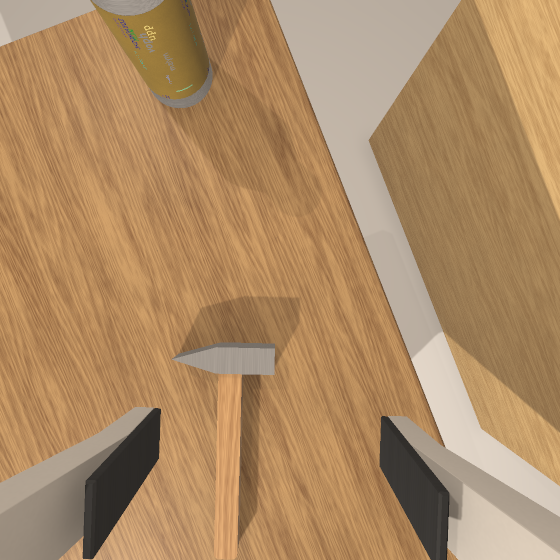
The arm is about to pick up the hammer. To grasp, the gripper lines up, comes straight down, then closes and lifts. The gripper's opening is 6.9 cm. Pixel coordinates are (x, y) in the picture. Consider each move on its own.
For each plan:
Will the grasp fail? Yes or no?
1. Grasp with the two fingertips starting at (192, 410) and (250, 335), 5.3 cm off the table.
Yes
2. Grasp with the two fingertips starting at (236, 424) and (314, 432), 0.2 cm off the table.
Yes
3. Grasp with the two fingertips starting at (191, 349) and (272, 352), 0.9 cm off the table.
Yes
